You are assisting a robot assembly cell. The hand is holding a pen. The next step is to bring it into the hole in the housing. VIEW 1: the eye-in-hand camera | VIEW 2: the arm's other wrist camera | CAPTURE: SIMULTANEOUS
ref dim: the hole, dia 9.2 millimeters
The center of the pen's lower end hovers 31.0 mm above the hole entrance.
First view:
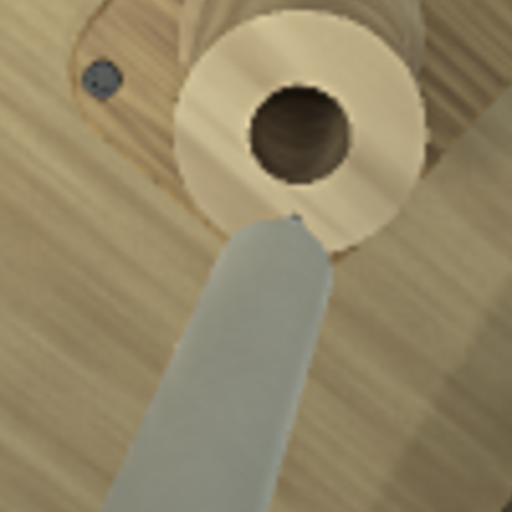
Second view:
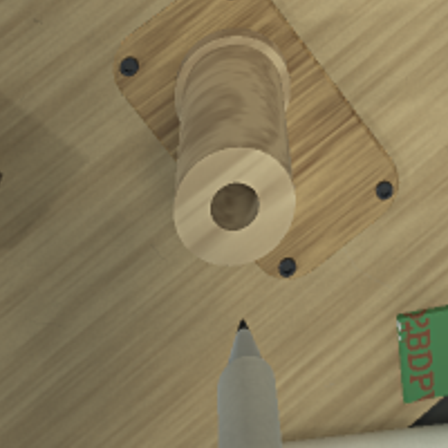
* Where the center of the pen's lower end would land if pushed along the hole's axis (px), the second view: (239, 206)
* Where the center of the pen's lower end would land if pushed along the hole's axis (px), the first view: (297, 126)
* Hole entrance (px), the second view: (234, 206)
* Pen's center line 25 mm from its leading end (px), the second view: (249, 436)
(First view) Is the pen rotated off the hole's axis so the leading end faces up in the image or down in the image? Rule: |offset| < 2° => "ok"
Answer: ok
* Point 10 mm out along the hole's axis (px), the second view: (235, 239)
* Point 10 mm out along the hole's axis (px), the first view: (299, 162)
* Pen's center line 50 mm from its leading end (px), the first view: (205, 459)
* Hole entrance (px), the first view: (300, 135)
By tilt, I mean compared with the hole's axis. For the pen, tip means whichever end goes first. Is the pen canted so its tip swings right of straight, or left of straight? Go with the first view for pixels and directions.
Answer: Right
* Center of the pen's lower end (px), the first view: (295, 218)
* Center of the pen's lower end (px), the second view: (242, 322)
